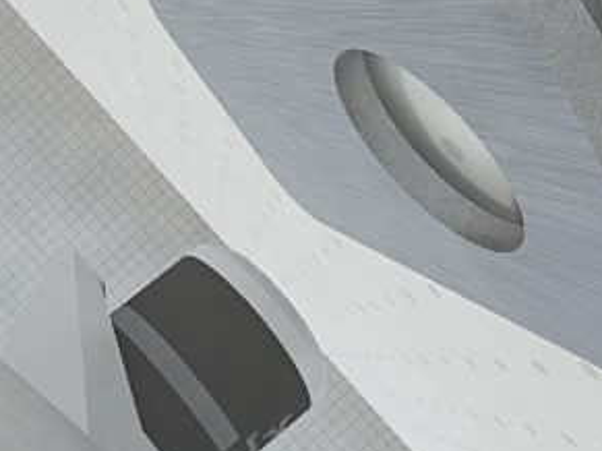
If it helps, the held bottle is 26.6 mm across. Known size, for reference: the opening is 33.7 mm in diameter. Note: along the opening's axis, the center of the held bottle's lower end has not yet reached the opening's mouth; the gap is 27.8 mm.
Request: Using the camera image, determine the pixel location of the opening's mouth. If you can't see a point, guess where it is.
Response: x=423, y=154
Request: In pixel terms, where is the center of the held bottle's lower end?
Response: x=269, y=313
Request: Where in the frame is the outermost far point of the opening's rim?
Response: x=395, y=181
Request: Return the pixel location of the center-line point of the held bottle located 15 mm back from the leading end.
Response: x=184, y=382
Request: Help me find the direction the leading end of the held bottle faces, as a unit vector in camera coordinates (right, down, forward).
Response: [0.77, -0.62, 0.14]
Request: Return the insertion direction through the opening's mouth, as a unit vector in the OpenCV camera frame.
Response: [0.75, -0.67, -0.03]
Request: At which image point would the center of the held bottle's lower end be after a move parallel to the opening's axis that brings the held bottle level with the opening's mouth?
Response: x=423, y=176
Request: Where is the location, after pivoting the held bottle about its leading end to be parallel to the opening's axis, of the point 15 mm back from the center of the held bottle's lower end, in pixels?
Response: x=187, y=386
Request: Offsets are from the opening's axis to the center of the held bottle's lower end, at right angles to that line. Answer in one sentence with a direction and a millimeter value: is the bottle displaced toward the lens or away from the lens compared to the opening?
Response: It is displaced 6.0 mm away from the lens.
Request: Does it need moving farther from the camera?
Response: No.
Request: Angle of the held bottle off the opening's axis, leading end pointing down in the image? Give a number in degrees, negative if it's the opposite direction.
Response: 3
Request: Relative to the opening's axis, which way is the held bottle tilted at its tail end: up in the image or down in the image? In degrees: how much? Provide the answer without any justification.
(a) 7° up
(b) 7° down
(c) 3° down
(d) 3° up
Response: d
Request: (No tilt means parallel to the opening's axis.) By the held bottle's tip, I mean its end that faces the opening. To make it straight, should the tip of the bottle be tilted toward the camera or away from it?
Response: The tip should be tilted 10° toward the camera.
